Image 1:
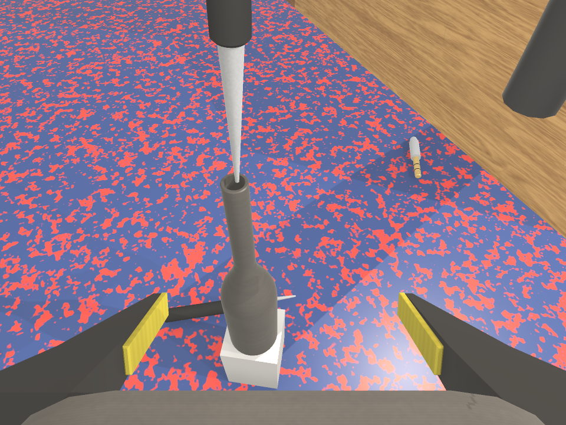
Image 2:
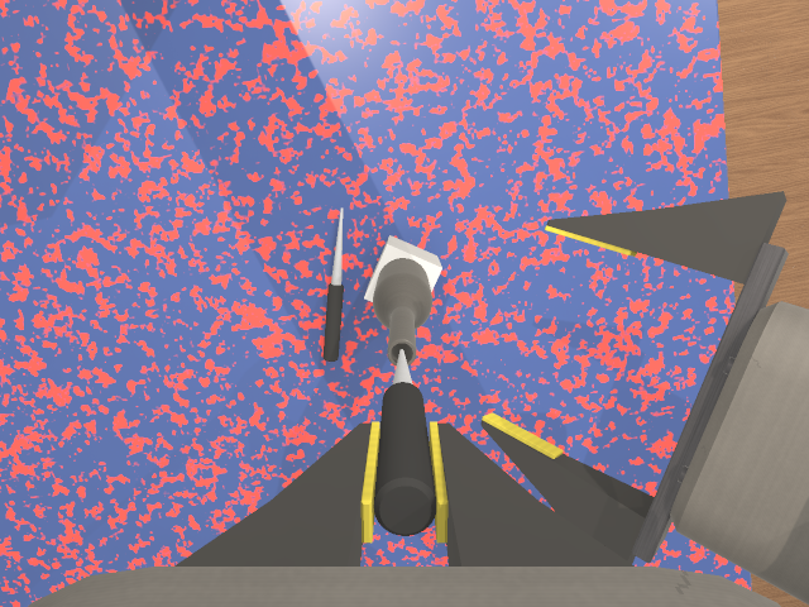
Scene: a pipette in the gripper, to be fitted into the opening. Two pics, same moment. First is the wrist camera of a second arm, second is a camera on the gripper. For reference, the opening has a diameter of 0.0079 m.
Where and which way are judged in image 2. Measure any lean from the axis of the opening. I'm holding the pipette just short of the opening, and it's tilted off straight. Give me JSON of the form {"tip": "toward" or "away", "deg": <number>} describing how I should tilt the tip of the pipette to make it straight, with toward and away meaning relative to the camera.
{"tip": "toward", "deg": 3}
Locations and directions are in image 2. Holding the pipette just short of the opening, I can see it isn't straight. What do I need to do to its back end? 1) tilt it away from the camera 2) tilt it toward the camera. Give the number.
1
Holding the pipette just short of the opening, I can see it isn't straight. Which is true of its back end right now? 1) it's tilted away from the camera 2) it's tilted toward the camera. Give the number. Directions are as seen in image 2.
2
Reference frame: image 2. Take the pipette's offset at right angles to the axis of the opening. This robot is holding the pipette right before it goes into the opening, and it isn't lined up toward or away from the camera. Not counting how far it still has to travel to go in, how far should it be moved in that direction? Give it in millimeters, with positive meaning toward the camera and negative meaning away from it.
-1.0 mm
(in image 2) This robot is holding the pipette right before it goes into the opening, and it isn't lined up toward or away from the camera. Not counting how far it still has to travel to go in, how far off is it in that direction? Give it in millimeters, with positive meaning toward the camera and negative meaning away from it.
+1.0 mm
